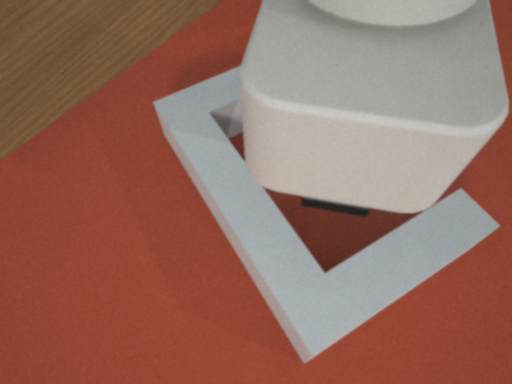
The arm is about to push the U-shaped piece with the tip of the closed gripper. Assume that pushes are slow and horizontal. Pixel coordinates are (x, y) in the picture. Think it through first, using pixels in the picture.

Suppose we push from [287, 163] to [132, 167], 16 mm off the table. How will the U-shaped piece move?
Center of mass: [283, 184]
Looking along the push, its line passes 11 mm right of the center of mass.
Pushing on the right turns it counterclockwise.
Answer: It slides, and turns counterclockwise by about 20° (seen from above).
